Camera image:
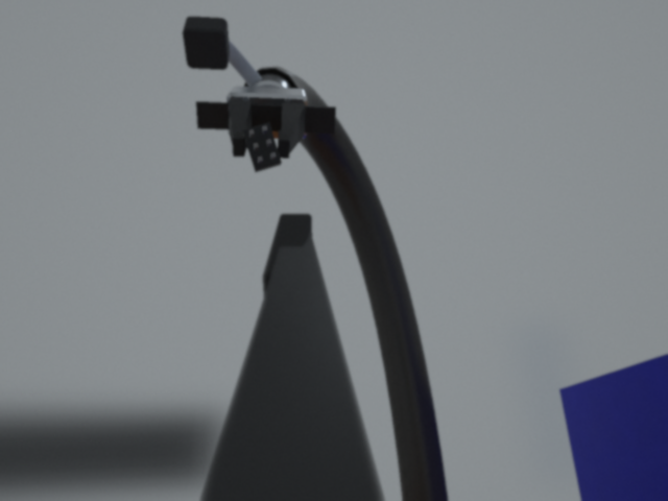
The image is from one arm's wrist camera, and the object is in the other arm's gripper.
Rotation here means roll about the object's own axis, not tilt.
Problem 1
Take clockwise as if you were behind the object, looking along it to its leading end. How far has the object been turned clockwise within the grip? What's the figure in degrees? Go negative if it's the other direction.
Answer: +18

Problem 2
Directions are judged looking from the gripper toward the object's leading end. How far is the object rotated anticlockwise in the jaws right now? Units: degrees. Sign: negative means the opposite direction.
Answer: -18
